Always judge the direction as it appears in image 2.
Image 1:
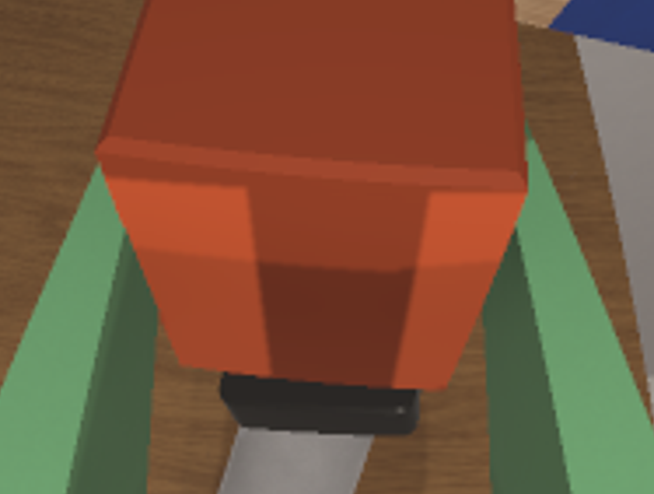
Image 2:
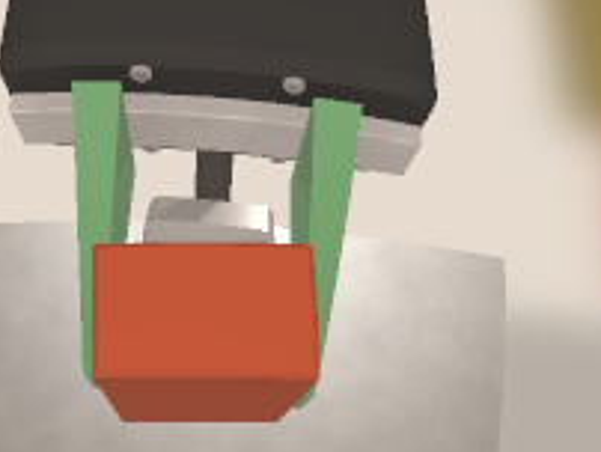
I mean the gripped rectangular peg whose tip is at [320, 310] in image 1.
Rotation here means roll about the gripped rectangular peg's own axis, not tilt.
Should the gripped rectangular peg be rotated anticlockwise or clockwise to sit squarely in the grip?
clockwise
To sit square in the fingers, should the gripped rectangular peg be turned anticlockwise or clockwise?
clockwise
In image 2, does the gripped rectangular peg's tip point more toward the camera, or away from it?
toward
